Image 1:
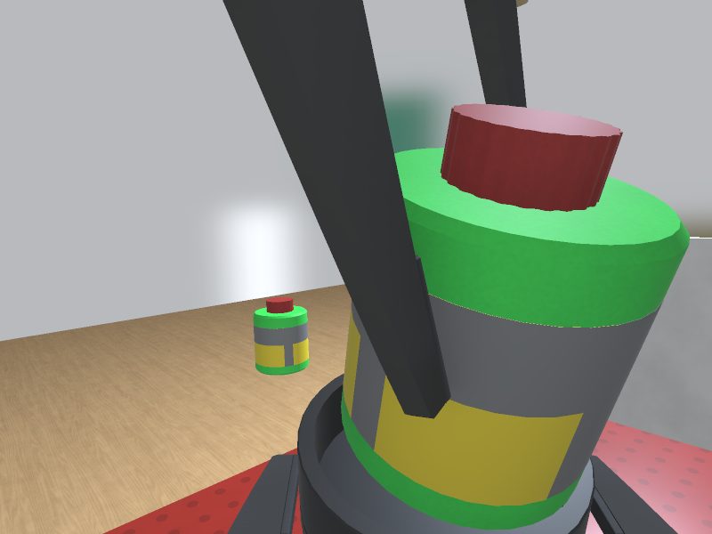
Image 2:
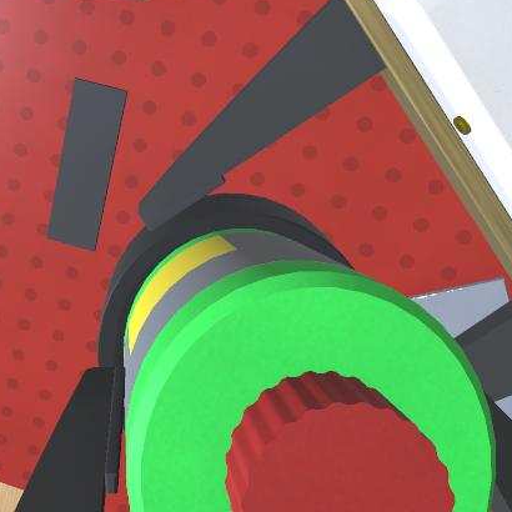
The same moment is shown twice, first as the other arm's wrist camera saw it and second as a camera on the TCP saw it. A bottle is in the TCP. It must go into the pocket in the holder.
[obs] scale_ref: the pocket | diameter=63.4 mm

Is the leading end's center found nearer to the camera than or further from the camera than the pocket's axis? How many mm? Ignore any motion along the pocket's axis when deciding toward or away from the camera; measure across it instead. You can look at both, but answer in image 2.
nearer, 4.0 mm
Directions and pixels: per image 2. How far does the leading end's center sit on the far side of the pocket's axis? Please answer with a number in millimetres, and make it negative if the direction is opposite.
-4.0
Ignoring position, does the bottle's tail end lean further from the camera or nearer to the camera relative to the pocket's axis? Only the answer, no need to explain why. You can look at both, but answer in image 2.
nearer
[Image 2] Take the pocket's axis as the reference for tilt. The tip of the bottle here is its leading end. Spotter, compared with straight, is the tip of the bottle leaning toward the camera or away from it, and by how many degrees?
Away from the camera, 7.4°
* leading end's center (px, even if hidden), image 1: (454, 420)
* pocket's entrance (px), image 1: (438, 429)
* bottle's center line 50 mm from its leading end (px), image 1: (502, 237)
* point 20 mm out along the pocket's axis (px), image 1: (442, 361)
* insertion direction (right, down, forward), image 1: [0.00, 0.95, 0.31]
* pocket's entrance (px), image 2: (239, 352)
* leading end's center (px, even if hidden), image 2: (240, 345)
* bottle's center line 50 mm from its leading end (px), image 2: (298, 435)
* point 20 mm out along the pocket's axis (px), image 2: (250, 394)
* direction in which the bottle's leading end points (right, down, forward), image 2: [-0.08, 0.06, 0.99]
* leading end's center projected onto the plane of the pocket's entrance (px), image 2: (238, 336)
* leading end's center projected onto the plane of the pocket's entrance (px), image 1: (453, 435)
